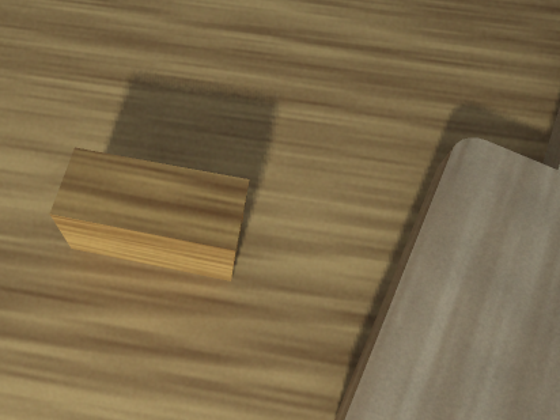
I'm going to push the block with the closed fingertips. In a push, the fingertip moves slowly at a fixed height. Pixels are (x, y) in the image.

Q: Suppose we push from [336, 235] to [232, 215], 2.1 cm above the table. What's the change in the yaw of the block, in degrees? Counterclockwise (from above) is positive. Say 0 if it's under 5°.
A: 0
